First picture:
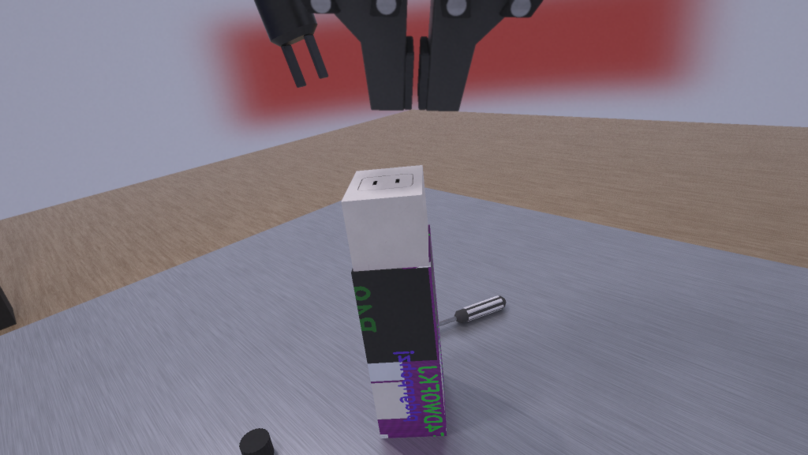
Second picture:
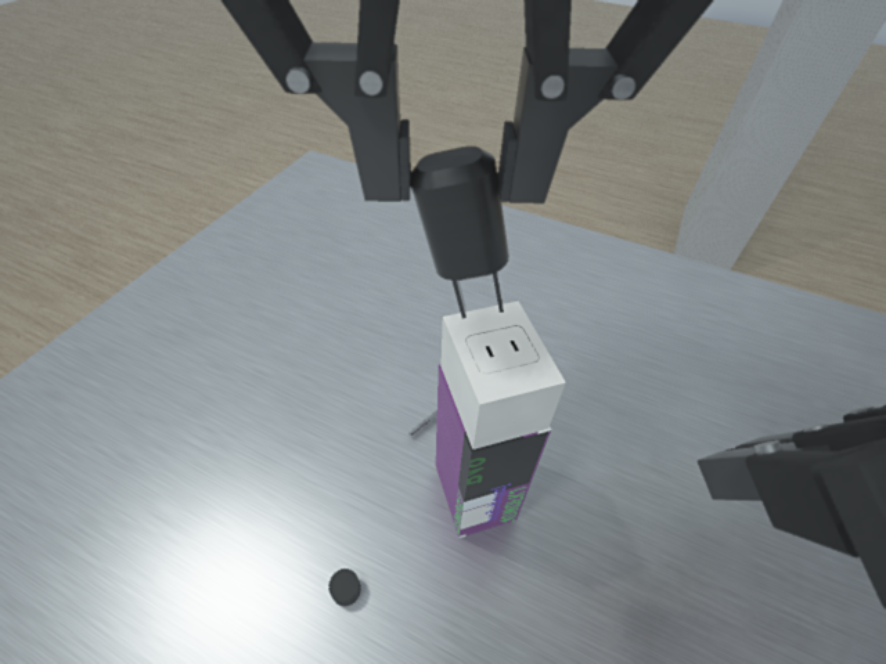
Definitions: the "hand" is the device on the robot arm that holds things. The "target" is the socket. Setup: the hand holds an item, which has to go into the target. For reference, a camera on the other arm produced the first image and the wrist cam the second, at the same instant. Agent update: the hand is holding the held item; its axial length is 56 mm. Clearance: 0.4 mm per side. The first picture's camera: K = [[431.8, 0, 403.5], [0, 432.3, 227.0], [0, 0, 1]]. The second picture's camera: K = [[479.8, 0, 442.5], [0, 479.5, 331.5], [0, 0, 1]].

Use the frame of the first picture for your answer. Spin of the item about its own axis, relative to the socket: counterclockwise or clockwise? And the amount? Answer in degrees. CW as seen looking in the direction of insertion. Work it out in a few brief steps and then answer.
Across its lower end, its midline runs from (300, 87) to (325, 77)
Matched to the socket, that would run from (298, 87) to (327, 77)
So it's rolled about 16° clockwise
Answer: clockwise, 16 degrees

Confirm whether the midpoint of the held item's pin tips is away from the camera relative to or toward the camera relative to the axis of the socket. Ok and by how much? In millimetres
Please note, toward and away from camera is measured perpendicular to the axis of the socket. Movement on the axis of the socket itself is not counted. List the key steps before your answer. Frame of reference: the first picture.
The first picture: lower end at (313, 82), socket at (386, 181)
The second picture: lower end at (482, 309), socket at (502, 348)
Let g be the gap along the axis, d the offset away from the first picture's camera, and s the offset to the right in the first picture
s ≈ -28.6 mm
In the first picture it looks 49.0 mm out along the axis: 0.95 g + 0.3 d + 0.02 s = 49.0
In the second picture it looks -8.9 mm across the axis (right is positive): -0.65 d + 0.76 s = -8.9
Solving: g = 58.4 mm, d = -19.7 mm
Answer: toward, 19.7 mm

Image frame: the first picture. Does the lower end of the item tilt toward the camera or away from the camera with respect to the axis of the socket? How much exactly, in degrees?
toward, 7 degrees
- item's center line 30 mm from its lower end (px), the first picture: (286, 13)
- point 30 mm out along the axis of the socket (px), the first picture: (379, 128)
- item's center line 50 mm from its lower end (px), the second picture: (454, 180)
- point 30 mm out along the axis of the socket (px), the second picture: (510, 304)
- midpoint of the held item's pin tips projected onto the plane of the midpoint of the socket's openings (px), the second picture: (470, 403)
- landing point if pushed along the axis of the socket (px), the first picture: (334, 201)
